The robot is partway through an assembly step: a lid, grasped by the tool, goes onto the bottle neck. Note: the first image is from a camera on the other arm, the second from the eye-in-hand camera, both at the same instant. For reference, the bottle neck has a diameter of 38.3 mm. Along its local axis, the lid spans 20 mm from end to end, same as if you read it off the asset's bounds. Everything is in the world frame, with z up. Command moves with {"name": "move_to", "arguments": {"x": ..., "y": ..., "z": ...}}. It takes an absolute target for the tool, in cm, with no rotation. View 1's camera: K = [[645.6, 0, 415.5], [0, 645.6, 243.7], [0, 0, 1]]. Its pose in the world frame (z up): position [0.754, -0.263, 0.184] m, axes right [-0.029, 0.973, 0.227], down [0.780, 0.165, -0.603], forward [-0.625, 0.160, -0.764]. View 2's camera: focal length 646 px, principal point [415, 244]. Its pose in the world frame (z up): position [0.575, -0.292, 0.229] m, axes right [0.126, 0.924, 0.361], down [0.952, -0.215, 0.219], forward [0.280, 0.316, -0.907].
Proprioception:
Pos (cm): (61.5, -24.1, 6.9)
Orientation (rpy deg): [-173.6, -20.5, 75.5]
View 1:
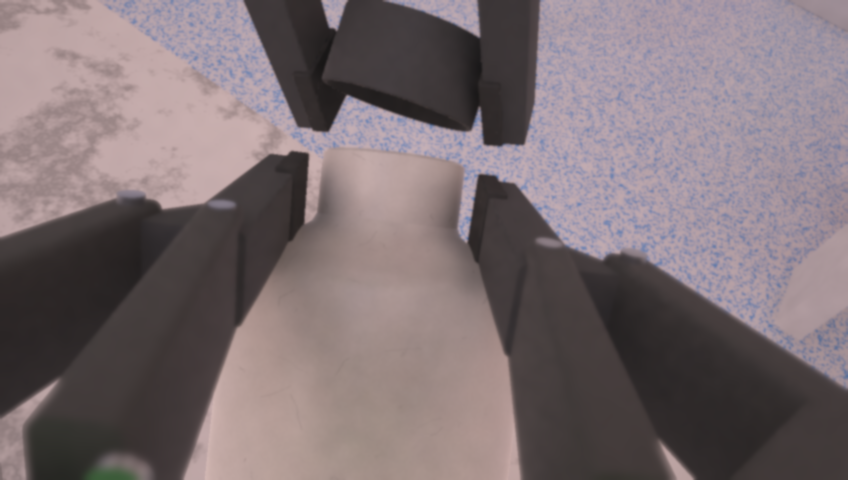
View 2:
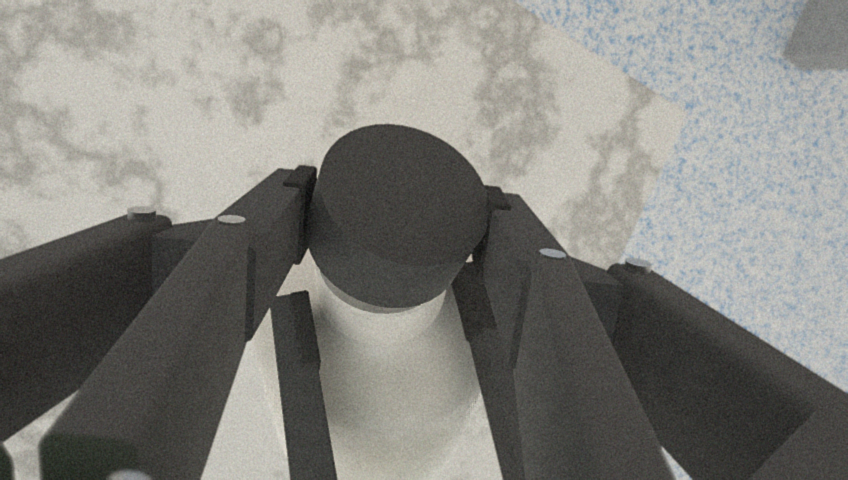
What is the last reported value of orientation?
[-173.6, -20.5, 75.5]
